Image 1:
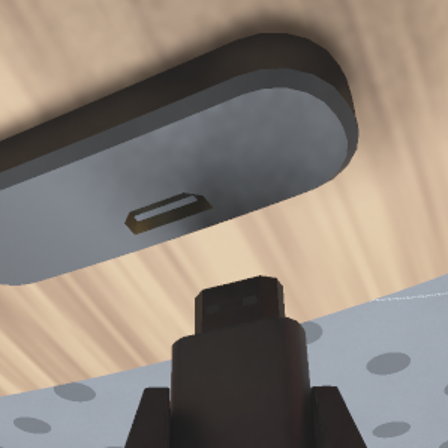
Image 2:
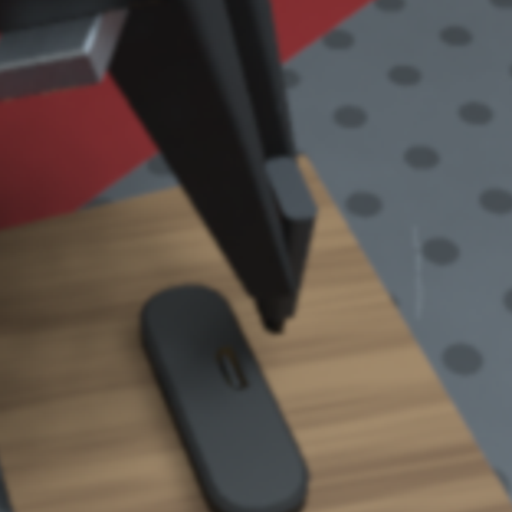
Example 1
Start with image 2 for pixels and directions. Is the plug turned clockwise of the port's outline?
Yes.
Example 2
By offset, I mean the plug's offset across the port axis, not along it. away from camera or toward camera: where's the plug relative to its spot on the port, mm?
away from camera, 10.7 mm
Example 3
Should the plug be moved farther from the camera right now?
No
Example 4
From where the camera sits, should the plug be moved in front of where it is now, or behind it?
in front
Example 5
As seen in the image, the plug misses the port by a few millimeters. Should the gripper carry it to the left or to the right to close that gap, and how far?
To the left, 8.5 mm
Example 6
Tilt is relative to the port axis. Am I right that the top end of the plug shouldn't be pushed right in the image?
Yes
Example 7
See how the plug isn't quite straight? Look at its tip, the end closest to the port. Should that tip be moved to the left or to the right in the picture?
Right
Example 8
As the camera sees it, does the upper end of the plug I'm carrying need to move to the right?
No
